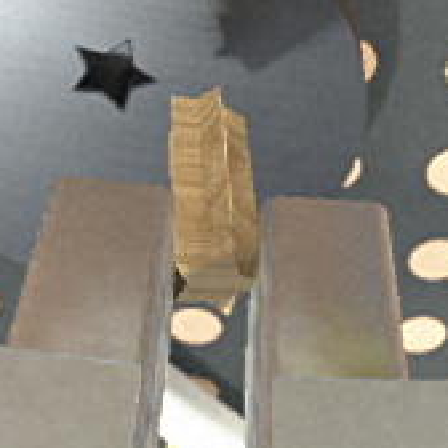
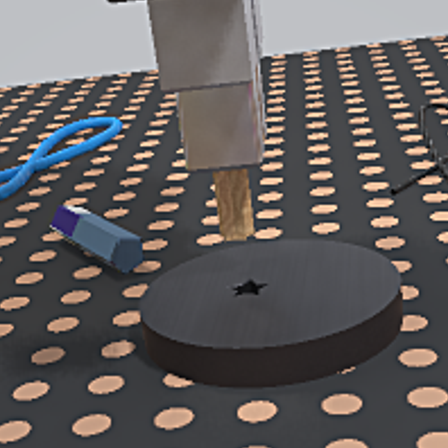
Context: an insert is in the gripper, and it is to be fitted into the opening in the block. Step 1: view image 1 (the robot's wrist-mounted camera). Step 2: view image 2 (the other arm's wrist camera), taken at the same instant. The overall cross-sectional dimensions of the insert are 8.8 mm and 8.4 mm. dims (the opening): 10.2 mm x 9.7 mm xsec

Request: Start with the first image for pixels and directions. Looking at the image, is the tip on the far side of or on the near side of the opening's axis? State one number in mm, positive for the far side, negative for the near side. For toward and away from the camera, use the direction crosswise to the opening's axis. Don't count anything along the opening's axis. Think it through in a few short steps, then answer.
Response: The first image: tip at (203, 116), opening at (111, 75)
The second image: tip at (237, 236), opening at (248, 287)
Let g be the gap along the axis, d the offset away from the first image's camera, and s the offset to the right in the first image
s ≈ 11.4 mm
In the first image it looks 1.9 mm out along the axis: 0.59 g + 0.81 d - 0.06 s = 1.9
In the second image it looks 13.4 mm out along the axis: 0.92 g - 0.09 d + 0.38 s = 13.4
Solving: g = 9.5 mm, d = -3.7 mm
Answer: -3.7
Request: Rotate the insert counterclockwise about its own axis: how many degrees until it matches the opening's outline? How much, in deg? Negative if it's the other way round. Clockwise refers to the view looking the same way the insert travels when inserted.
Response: -3
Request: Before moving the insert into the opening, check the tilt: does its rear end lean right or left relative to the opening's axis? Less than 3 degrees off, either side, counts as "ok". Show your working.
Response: Tip at (203, 116)
20 mm back along its center line: (211, 239)
If it were straight, that would be at (190, 238)
The difference has a component of 21.6 px right
At about 10.46 px/mm, that's 21.6 / 10.46 = 2.1 mm
Its rear end leans asin(2.1 / 20) = 6° that way, so its tip points left
Answer: Right
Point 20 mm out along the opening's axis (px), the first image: (84, 180)
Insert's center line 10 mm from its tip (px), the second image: (232, 199)
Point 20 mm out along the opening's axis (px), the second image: (238, 212)
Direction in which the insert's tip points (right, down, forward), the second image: [0.12, 0.93, 0.34]
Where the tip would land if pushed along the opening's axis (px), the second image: (241, 270)
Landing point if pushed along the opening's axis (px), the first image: (208, 69)
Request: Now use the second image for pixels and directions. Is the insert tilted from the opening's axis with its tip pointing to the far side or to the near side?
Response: Near side
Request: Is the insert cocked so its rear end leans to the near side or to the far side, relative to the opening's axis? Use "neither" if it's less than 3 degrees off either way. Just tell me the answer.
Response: Far side
